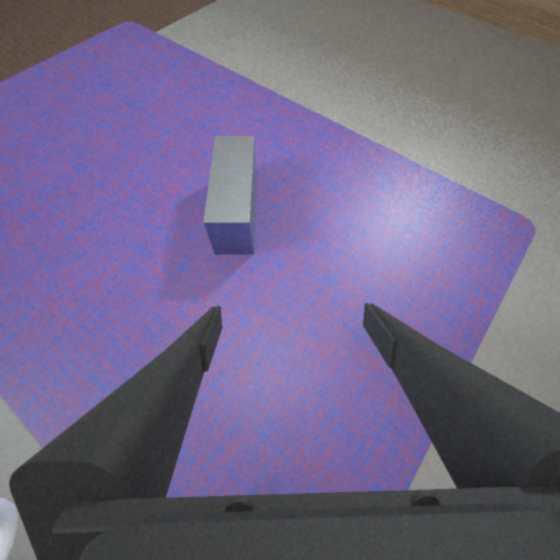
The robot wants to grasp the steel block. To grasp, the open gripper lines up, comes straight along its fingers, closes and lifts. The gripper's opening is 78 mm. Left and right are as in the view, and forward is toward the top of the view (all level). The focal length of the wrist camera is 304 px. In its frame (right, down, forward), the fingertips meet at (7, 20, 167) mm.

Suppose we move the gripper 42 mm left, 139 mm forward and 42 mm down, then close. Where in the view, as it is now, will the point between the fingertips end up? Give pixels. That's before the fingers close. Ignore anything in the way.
(239, 182)

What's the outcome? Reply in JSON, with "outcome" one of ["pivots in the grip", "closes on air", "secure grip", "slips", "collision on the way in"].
{"outcome": "secure grip"}

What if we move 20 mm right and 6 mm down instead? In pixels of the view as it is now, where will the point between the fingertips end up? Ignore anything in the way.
(328, 319)

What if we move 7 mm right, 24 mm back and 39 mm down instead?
(302, 373)

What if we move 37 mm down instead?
(290, 335)

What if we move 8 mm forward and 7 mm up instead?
(293, 297)

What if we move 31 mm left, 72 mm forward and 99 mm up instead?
(217, 35)

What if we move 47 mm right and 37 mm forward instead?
(369, 258)

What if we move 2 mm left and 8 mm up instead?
(289, 310)
